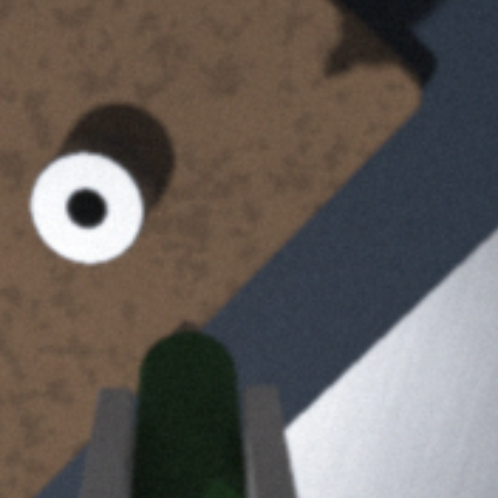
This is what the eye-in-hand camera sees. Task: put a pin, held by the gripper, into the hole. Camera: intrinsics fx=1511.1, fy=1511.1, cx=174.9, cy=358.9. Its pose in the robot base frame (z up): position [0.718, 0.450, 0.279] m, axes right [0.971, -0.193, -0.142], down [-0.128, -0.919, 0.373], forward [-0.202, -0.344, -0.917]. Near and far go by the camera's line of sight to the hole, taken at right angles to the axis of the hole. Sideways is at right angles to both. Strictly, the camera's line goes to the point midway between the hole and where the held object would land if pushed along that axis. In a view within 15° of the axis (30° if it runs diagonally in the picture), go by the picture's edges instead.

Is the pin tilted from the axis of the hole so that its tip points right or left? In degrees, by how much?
left, 7.3 degrees

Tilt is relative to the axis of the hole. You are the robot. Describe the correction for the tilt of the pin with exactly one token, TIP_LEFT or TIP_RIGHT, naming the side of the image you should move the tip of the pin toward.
TIP_RIGHT

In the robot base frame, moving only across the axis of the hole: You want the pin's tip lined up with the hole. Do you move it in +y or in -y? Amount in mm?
+y, 7.1 mm
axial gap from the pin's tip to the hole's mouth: 39.6 mm
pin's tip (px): (187, 321)
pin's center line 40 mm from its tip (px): (188, 455)

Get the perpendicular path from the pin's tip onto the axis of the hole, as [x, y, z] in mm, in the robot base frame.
[-20.4, 7.1, 0.0]
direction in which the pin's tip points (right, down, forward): [0.00, -0.39, 0.92]

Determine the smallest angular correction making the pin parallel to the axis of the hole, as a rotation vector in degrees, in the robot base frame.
[-2, -8, 0]
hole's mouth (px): (86, 208)
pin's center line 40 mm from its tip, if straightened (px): (137, 450)

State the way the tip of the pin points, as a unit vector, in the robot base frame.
[-0.13, 0.04, -0.99]
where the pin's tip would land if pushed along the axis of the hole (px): (221, 232)
